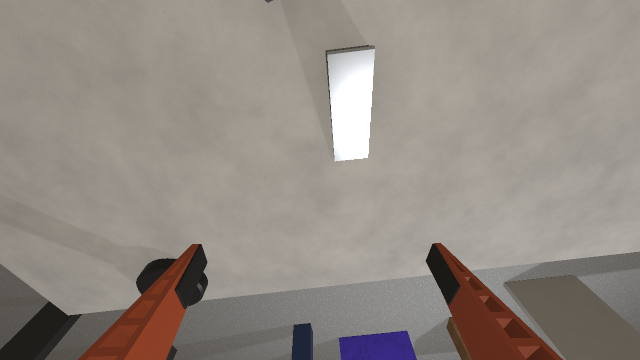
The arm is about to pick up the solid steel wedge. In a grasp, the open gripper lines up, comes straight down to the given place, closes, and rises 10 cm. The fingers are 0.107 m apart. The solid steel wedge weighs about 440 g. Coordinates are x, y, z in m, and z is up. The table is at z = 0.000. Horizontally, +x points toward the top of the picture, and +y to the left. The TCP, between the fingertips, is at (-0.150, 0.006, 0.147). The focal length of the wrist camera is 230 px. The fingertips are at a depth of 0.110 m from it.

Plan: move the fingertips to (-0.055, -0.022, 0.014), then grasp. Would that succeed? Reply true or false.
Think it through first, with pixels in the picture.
Open fingertips: (280, 24) and (420, 29)
Their height above the table: 0.014 m
Way in: clear.
Between the pads: nothing. They close 0.005 m to the side of it.
Answer: false
